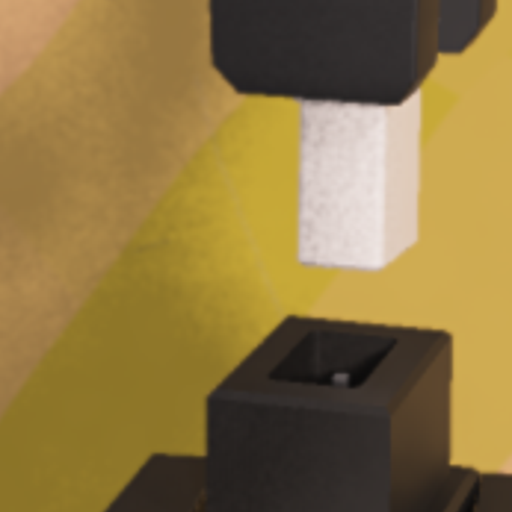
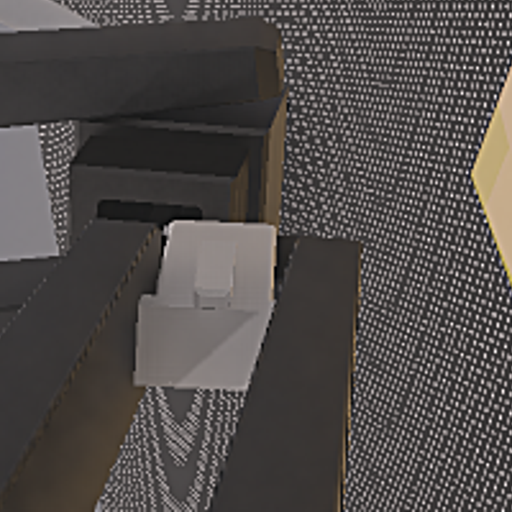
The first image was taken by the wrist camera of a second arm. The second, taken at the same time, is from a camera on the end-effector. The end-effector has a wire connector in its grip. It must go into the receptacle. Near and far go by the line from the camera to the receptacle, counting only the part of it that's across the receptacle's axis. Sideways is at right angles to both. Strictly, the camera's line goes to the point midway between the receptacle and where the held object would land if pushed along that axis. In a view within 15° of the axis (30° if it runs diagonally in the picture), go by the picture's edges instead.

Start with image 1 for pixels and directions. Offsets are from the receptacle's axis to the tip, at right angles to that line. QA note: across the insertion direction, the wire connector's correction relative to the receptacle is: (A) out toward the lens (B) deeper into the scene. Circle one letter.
A

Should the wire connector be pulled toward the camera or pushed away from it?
pulled

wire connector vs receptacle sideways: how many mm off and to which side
1.3 mm, right

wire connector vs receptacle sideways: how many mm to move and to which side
1.3 mm, left

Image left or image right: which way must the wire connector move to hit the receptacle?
Image left

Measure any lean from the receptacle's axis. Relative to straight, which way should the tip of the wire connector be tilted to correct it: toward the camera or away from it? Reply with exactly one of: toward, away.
away

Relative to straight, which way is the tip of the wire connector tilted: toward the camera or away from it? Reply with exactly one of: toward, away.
toward
